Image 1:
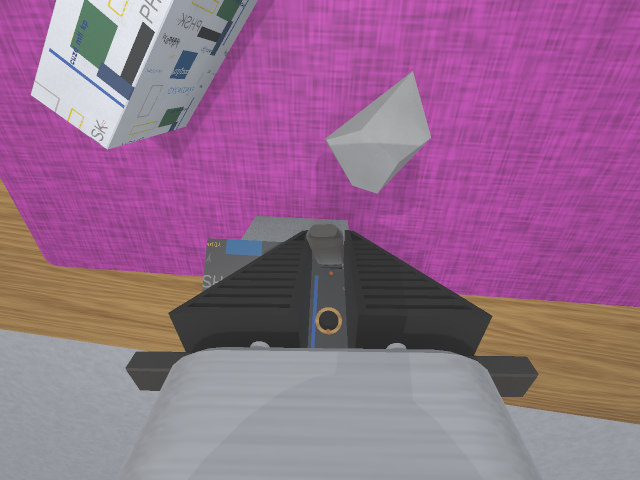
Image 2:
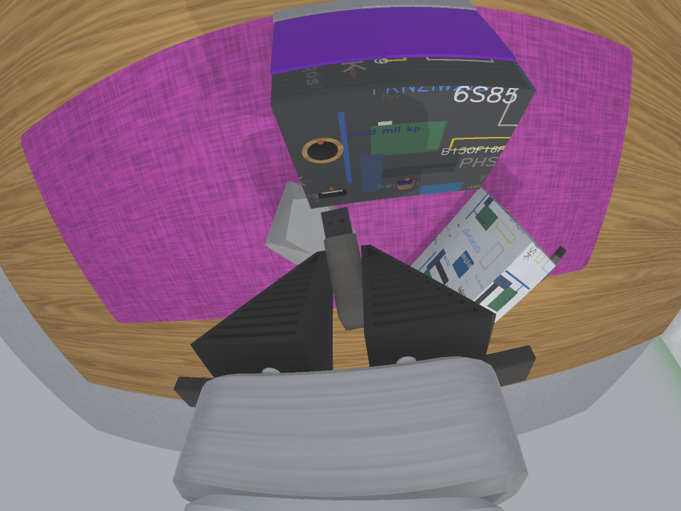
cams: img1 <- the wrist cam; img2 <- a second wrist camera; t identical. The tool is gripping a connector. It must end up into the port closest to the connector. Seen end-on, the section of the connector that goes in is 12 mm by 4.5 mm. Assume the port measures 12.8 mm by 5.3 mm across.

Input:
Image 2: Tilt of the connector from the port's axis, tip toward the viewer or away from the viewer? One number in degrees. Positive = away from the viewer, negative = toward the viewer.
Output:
-11.9
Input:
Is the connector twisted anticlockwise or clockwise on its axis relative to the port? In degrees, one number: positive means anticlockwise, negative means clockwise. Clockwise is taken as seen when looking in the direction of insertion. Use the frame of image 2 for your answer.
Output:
3.0
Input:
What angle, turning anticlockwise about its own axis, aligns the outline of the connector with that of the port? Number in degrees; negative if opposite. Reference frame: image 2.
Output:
-3.0
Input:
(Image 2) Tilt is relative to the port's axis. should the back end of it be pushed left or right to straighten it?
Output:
left
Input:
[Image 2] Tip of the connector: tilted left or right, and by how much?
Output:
Left by 4.5°
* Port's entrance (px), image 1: [331, 263]
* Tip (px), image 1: [331, 263]
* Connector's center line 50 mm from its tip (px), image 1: [323, 232]
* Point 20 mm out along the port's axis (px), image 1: [331, 262]
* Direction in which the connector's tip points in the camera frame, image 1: [0.10, 0.32, 0.94]
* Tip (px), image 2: [334, 210]
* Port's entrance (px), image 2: [332, 194]
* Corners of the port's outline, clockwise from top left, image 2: [317, 193], [346, 189], [346, 195], [319, 198]
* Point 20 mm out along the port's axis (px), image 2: [337, 234]
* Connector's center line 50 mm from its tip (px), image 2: [356, 322]
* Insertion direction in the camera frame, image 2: [-0.11, -0.95, 0.30]
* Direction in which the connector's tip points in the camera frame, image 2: [-0.19, -0.98, 0.10]
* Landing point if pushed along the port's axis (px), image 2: [332, 194]
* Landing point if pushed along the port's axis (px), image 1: [331, 263]
